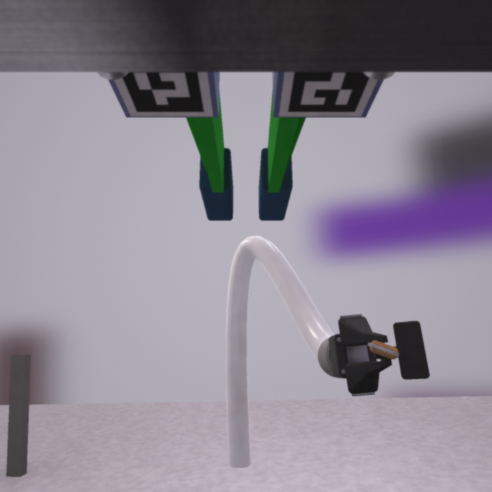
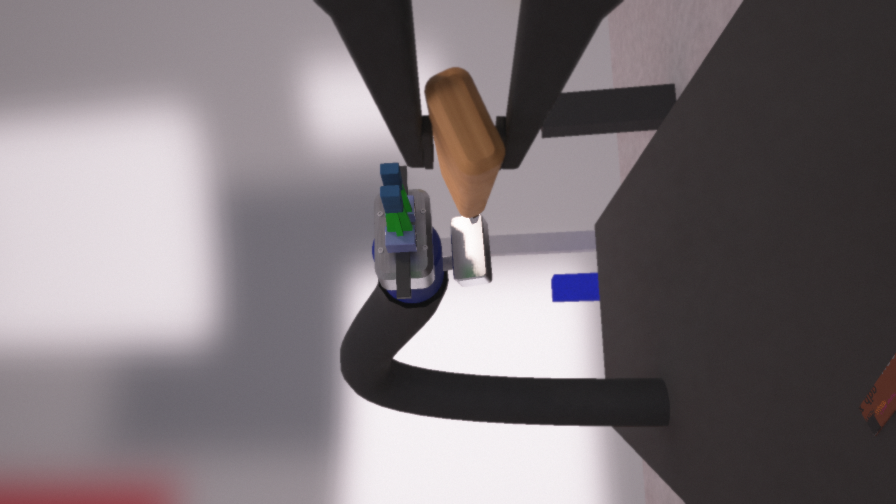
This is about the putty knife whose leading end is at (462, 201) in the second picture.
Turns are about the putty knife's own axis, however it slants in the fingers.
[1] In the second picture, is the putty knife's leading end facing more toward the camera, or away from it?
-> away
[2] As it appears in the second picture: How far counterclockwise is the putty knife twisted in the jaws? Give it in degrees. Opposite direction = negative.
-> 26
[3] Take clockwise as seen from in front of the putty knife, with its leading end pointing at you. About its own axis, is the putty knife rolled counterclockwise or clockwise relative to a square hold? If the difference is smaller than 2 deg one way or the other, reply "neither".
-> clockwise
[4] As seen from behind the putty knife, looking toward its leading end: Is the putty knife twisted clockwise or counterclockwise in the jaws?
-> counterclockwise
